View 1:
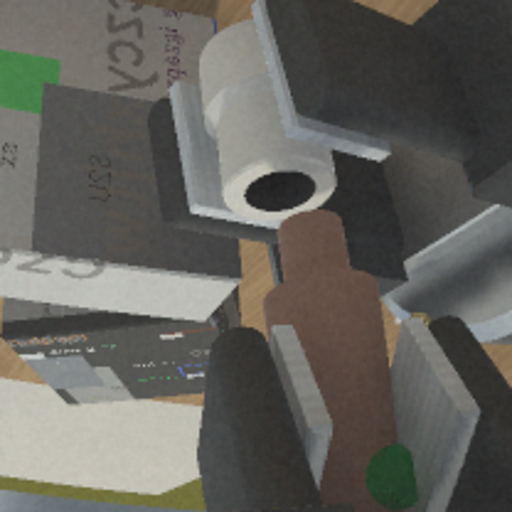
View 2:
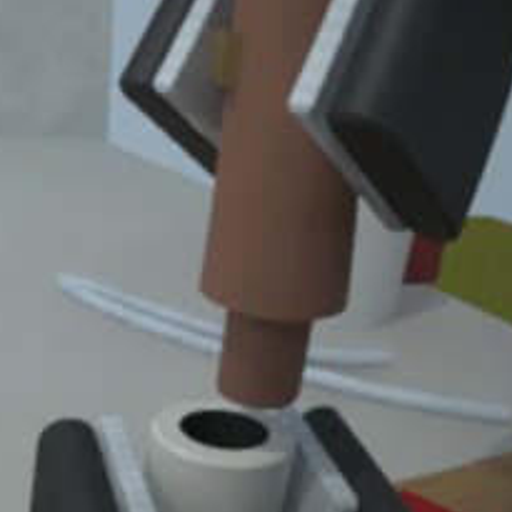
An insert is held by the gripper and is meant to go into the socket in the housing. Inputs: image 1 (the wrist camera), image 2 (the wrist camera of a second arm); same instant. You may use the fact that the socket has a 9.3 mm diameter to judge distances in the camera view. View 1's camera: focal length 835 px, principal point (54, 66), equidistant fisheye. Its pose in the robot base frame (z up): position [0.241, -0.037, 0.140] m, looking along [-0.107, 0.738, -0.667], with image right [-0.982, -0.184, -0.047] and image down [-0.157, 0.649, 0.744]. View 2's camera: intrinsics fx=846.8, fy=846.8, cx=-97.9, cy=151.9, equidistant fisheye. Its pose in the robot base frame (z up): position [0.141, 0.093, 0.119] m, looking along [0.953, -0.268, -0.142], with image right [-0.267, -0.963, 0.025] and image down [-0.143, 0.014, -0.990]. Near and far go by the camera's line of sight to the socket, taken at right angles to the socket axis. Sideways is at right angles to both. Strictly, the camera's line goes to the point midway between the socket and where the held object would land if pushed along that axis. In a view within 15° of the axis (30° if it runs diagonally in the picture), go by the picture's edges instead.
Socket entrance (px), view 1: (280, 191)
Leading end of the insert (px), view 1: (309, 225)
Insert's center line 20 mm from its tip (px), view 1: (332, 378)
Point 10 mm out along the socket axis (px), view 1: (289, 261)
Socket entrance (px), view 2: (224, 428)
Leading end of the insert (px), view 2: (257, 391)
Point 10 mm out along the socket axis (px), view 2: (240, 333)
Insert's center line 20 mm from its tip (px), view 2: (287, 181)
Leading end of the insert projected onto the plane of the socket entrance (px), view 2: (248, 440)
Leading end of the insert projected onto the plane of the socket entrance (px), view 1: (303, 191)
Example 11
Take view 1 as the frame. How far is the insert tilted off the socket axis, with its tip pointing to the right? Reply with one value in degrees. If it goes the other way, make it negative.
-0.8
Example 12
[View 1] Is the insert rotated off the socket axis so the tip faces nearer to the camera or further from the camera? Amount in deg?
1.4 degrees nearer
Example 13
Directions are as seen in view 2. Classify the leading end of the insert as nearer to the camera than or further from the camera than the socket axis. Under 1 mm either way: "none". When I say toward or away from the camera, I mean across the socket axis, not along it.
Nearer
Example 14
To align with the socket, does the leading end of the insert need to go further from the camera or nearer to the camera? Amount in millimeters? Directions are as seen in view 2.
1.8 mm further
